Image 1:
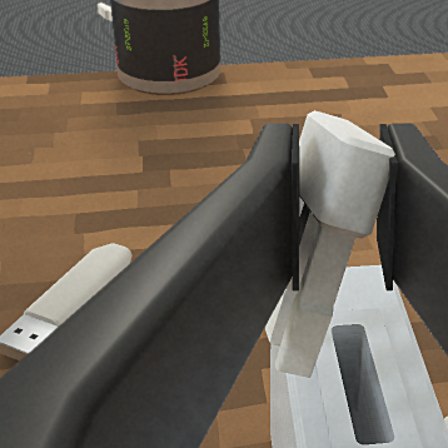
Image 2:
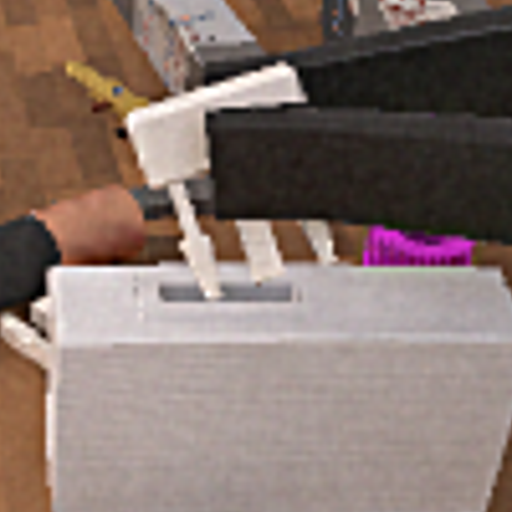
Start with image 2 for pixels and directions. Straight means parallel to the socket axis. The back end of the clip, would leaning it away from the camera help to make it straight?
No
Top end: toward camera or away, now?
away
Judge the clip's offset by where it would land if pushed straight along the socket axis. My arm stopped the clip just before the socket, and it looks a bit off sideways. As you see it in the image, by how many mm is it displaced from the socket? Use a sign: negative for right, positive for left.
-7 mm
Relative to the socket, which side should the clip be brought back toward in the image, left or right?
Left
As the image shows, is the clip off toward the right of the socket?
Yes
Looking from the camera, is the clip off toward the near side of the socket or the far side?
Near side
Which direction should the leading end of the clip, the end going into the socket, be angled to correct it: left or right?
left
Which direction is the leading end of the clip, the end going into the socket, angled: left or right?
right
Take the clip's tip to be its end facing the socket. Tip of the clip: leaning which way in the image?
Right
